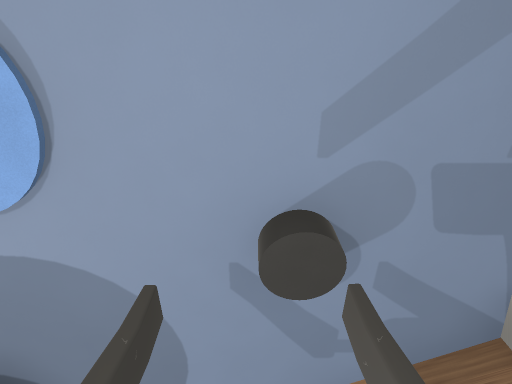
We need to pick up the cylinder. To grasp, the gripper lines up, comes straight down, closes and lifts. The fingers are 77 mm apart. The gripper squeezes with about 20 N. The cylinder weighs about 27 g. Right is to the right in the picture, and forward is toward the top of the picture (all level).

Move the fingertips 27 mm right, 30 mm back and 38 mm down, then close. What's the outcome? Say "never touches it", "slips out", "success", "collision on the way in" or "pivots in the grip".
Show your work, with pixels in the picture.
Open fingertips: (232, 287) and (364, 286)
Their height above the table: 6 mm
Way in: clear.
The fingers overlap it by 15 mm from their tips.
They meet a corner or a slope.
That's too steep for friction to hold.
Answer: slips out

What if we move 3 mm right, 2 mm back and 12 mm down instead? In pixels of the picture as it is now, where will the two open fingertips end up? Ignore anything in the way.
(174, 284) and (342, 283)

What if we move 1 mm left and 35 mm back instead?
(170, 355) and (333, 354)

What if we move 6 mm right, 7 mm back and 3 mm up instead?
(175, 320) and (358, 318)

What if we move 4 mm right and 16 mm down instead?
(178, 274) and (343, 273)

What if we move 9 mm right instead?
(182, 302) and (366, 301)

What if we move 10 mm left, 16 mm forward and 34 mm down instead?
(155, 225) and (310, 224)
